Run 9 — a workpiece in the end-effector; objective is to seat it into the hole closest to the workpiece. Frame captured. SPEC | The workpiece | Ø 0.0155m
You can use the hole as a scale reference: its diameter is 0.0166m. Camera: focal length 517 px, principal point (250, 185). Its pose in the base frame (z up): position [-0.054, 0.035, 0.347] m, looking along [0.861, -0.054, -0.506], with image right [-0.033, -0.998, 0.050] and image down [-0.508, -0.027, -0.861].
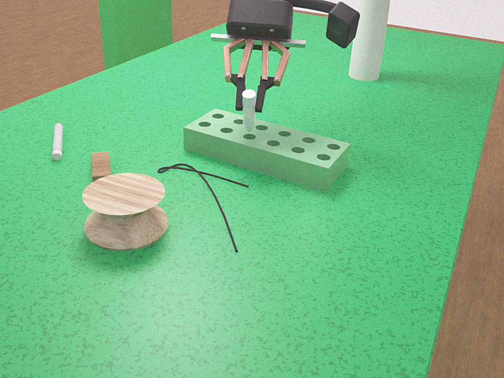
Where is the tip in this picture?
(249, 131)
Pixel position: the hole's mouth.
(249, 136)
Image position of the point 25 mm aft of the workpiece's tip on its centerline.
(249, 116)
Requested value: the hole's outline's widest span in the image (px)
13 px
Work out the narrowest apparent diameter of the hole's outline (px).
6 px
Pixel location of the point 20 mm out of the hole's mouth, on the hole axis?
(250, 121)
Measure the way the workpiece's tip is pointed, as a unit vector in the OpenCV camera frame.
[0.01, 0.64, 0.77]
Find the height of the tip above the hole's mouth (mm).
7 mm
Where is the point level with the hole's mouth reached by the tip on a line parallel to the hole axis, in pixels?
(249, 136)
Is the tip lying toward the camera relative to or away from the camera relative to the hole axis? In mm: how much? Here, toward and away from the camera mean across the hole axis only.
Can't tell exactly from this view: probably between 6 mm toward and 7 mm away. I'd look again from closer, or from another side.
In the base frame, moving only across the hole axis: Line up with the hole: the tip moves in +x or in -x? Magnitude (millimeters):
Unclear from this view: somewhere between 3 mm -x and 10 mm +x. A closer look or another angle would help.
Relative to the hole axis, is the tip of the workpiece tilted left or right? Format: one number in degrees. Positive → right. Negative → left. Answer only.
3
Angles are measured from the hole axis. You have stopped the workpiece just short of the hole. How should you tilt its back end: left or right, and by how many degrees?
Right, 3°
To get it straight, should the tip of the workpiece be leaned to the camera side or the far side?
Lean it 20° to the camera side.
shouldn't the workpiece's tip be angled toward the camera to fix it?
yes
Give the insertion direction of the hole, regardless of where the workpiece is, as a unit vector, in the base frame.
[0.00, 0.00, -1.00]
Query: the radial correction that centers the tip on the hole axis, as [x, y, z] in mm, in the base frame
[-0.8, -0.3, 0.0]
